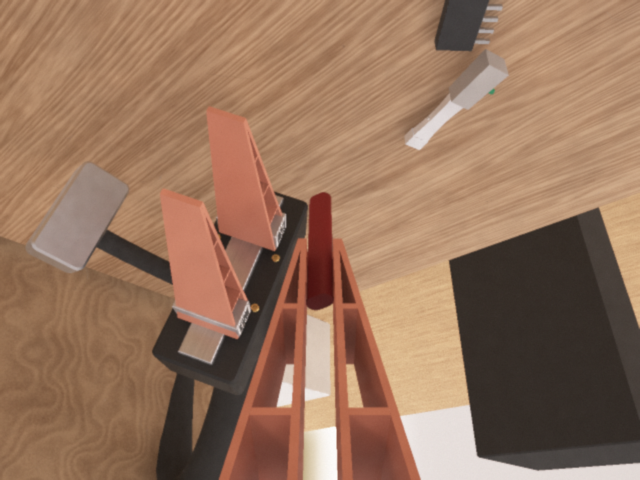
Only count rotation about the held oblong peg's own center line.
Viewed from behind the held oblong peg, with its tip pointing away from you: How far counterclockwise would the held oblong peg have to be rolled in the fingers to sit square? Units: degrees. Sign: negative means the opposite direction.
-30
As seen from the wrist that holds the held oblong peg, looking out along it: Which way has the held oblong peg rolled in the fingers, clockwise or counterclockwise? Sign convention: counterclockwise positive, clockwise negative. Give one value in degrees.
30
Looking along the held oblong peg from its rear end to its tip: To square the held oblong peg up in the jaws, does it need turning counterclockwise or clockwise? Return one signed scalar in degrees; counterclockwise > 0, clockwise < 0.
-30
